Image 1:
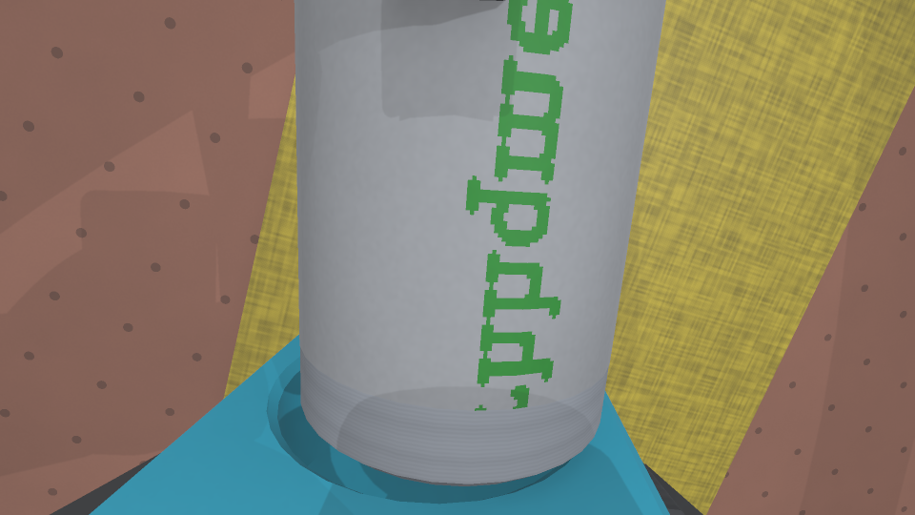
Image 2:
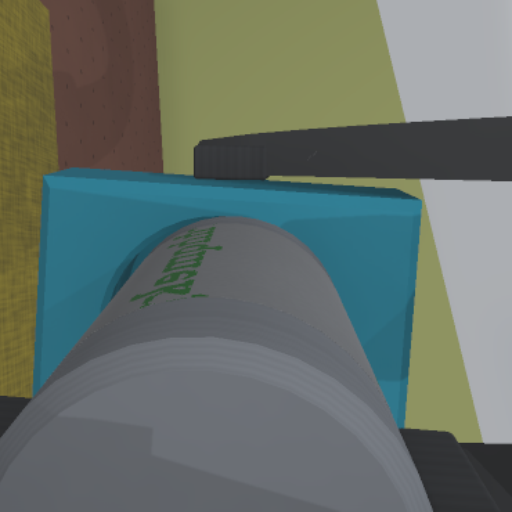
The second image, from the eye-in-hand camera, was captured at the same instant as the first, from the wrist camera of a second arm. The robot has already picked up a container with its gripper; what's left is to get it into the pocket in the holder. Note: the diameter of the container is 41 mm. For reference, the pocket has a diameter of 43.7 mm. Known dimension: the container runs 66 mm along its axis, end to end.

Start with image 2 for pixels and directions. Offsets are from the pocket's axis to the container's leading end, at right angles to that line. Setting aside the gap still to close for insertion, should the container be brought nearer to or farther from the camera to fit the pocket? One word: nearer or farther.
farther
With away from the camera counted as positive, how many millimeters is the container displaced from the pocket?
-3.3 mm
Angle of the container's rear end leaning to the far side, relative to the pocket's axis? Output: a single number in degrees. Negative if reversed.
0
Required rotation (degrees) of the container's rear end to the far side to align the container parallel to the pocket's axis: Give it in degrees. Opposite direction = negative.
0
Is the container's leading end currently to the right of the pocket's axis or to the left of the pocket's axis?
right
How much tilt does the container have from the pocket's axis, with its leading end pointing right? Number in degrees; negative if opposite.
1
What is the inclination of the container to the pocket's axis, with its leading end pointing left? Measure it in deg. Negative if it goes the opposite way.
-1
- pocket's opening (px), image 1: x=431, y=383
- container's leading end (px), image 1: x=450, y=392
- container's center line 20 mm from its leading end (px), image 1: x=459, y=257
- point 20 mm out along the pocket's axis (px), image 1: x=439, y=255
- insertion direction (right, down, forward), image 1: [-0.06, 0.97, 0.23]
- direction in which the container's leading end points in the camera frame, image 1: [-0.06, 0.98, 0.21]
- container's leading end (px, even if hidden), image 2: x=232, y=320
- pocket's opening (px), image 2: x=216, y=334
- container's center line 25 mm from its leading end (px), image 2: x=225, y=376
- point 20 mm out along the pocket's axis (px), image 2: x=210, y=379
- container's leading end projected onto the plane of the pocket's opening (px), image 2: x=232, y=319
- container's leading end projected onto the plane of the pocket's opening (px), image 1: x=449, y=395
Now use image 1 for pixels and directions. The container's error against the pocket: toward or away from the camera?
Toward
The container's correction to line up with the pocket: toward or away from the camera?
Away
